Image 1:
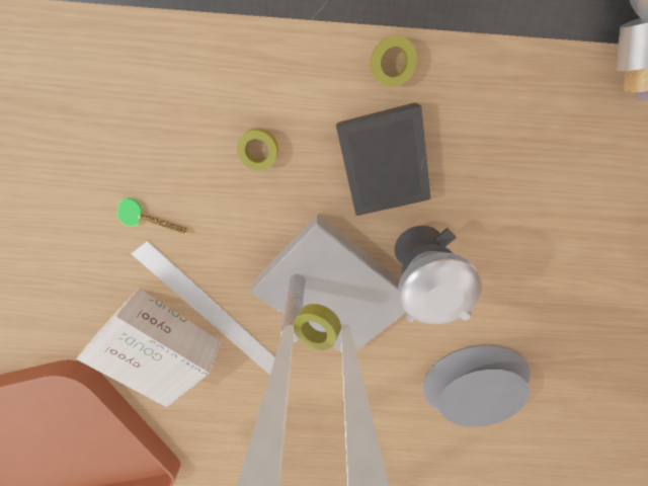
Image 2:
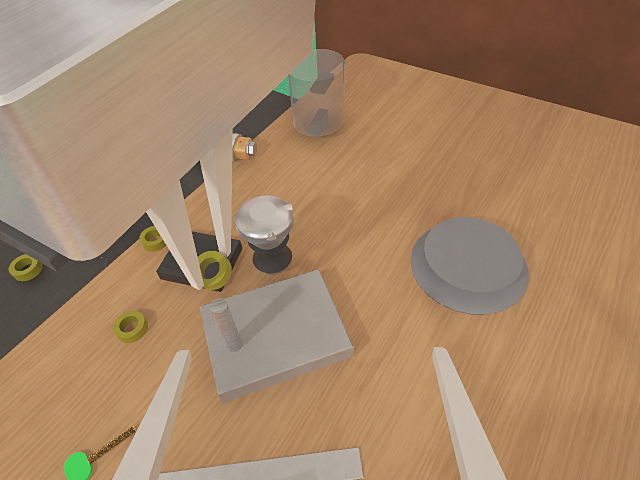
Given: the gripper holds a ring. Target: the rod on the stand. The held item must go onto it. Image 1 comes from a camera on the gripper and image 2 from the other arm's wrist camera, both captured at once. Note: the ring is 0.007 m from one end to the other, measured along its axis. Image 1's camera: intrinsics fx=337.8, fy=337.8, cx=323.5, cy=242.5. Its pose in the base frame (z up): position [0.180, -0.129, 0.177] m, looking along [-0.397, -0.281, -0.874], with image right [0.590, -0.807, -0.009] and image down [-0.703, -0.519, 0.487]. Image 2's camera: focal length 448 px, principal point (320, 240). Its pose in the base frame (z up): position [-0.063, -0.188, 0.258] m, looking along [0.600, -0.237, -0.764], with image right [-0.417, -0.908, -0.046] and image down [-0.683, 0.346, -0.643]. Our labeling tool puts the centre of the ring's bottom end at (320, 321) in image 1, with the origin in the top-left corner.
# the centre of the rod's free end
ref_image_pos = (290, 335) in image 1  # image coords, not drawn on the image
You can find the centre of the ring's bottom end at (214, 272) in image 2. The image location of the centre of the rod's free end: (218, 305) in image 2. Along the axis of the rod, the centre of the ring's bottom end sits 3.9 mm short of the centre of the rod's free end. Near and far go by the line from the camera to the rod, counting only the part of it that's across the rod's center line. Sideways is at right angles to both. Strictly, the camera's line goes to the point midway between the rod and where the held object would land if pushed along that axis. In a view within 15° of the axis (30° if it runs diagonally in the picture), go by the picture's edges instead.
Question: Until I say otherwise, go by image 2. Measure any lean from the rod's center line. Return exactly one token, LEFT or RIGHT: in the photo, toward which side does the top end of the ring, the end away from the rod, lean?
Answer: LEFT
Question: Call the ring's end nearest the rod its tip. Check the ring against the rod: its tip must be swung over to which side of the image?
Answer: Left
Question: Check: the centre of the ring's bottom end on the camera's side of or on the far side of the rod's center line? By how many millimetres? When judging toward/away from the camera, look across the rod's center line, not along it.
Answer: far side, 19 mm
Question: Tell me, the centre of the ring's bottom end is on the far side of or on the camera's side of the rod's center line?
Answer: far side
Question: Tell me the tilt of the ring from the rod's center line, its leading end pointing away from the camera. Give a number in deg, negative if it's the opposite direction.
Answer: 12
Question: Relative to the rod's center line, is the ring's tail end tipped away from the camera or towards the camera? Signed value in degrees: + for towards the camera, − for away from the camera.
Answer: 12
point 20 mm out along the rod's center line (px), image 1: (285, 370)
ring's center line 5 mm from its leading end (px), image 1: (315, 328)
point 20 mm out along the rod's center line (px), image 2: (209, 283)
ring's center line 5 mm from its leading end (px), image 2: (210, 269)
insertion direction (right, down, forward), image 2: [0.05, 0.64, 0.76]
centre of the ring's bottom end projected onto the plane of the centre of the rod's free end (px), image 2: (216, 276)
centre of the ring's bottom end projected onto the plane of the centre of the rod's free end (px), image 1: (320, 315)
